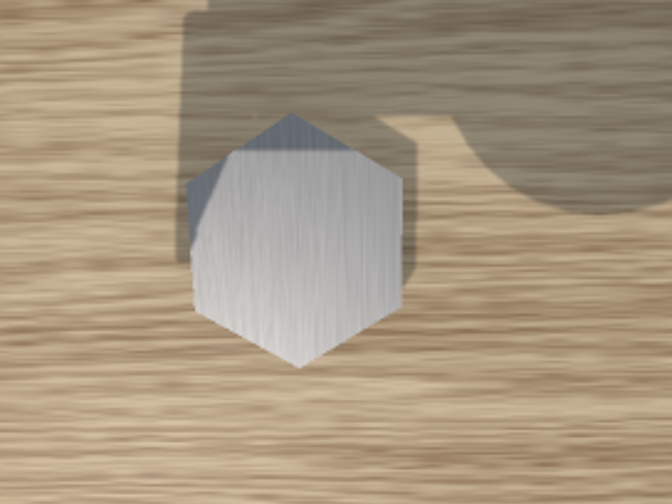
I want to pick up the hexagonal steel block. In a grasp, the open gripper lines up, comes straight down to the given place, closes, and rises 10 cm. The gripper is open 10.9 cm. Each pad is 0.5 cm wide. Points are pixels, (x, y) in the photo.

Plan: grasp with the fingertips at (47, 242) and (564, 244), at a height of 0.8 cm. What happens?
It's held firmly, and lifts cleanly.
